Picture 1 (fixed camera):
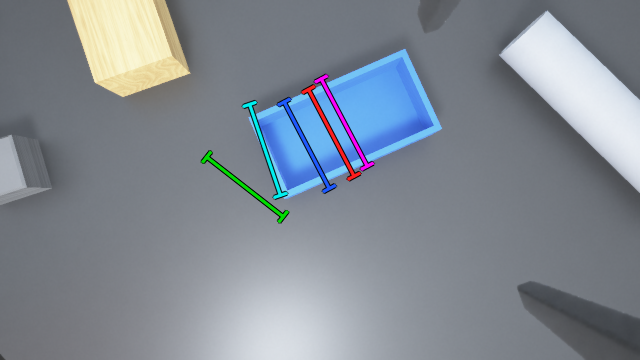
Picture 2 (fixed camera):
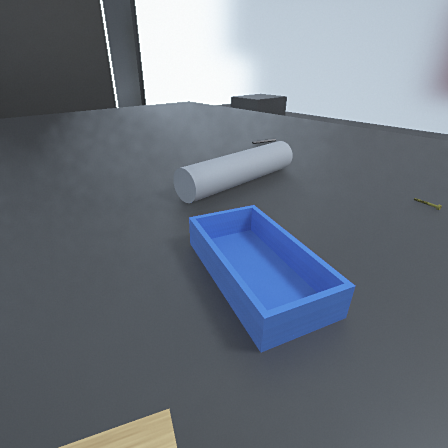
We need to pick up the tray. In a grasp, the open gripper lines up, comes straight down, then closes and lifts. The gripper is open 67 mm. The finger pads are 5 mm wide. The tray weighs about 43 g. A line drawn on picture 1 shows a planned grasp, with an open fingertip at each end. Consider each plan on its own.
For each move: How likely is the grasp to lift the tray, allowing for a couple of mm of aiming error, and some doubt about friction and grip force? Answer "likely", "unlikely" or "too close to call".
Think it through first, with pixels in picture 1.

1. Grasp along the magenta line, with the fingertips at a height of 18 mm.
Open fingertips: (321, 78) and (367, 166)
Way in: clear.
The fingers overlap it by 7 mm from their tips.
Width at the pads: 58 mm
Once gripped, the pads press on it head-on.
Weight: about 43 g
Center of mass: (343, 127), 2 mm horizontally from the middle of where it's gripped
The pads can hold that.
Answer: likely

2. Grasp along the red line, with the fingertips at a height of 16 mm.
Open fingertips: (308, 89) and (354, 176)
Way in: clear.
The fingers overlap it by 9 mm from their tips.
Width at the pads: 58 mm
Once gripped, the pads press on it head-on.
Weight: about 43 g
Center of mass: (343, 127), 10 mm horizontally from the middle of where it's gripped
The pads can hold that.
Answer: likely

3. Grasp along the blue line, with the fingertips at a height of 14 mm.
Open fingertips: (284, 102) and (329, 188)
Way in: clear.
The fingers overlap it by 10 mm from their tips.
Width at the pads: 58 mm
Once gripped, the pads press on it head-on.
Weight: about 43 g
Center of mass: (343, 127), 29 mm horizontally from the middle of where it's gripped
The pads can hold that.
Answer: likely
